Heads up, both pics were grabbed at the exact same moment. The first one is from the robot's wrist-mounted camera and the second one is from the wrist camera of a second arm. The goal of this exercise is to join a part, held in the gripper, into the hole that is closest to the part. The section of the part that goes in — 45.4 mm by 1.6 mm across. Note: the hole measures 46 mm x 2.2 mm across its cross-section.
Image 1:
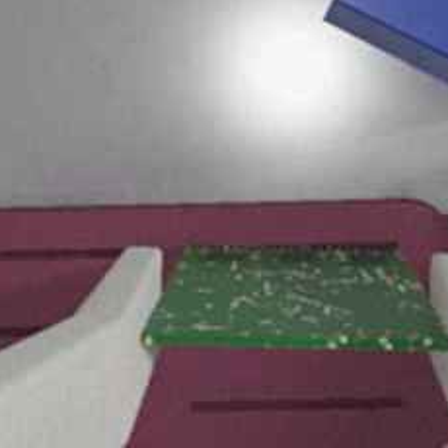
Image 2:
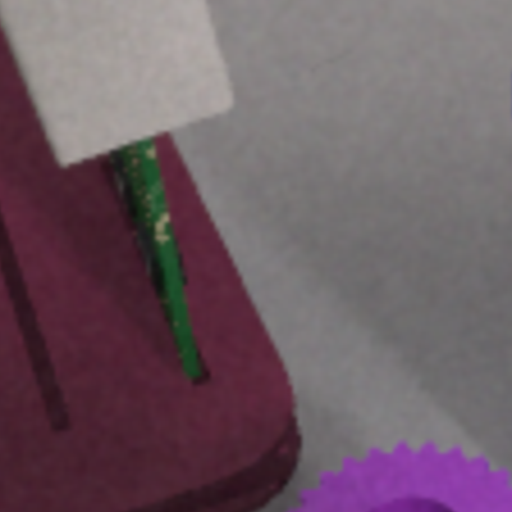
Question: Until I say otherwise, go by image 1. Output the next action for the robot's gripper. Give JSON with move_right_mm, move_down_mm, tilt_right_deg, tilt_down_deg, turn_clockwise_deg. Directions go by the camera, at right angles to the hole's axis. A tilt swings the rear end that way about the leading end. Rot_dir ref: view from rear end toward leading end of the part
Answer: {"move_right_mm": 0.0, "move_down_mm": 0.1, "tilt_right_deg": -1, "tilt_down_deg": 0, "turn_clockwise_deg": -3}
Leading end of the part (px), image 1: (292, 250)
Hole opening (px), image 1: (292, 249)
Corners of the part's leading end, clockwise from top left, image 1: (190, 244), (395, 248), (395, 256), (190, 251)
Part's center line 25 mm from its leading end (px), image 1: (294, 280)
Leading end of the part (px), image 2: (150, 254)
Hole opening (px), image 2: (151, 262)
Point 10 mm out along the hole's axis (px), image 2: (138, 201)
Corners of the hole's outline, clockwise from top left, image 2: (98, 162), (114, 157), (212, 381), (194, 387)
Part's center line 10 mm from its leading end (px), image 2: (137, 192)
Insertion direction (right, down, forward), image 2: [0.04, 0.79, 0.61]
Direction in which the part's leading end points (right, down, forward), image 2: [0.03, 0.78, 0.62]
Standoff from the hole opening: 1 mm
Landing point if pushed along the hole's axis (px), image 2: (152, 262)
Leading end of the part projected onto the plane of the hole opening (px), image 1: (292, 248)

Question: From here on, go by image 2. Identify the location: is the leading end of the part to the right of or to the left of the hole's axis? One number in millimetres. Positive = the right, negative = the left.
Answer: 0
